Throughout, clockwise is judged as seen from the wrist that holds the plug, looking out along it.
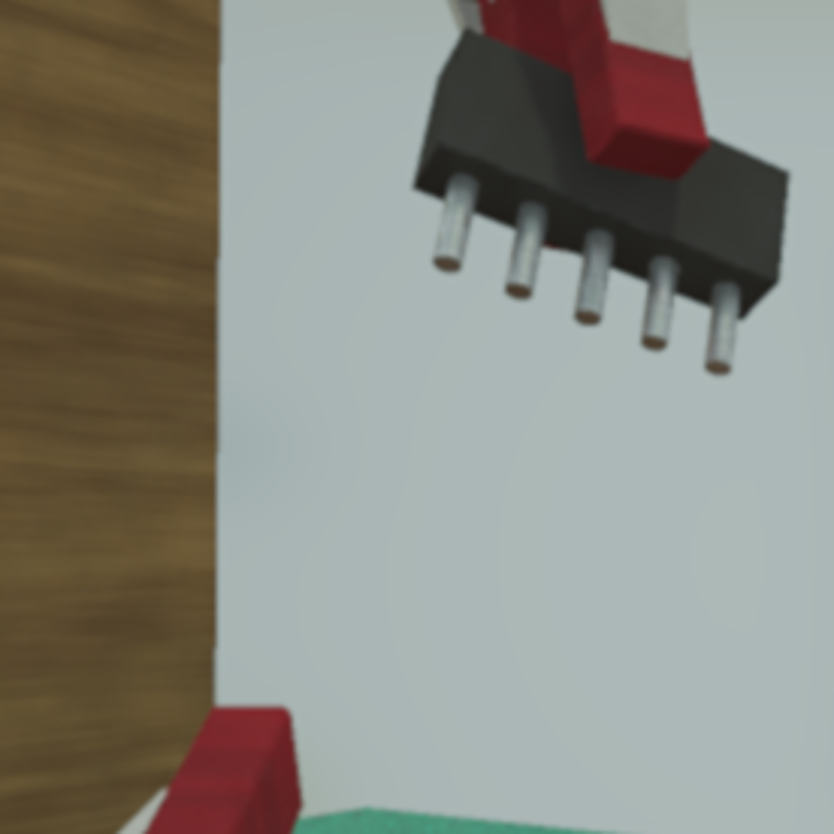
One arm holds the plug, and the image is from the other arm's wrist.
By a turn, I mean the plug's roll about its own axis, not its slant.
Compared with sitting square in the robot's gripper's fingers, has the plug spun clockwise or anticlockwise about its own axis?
clockwise
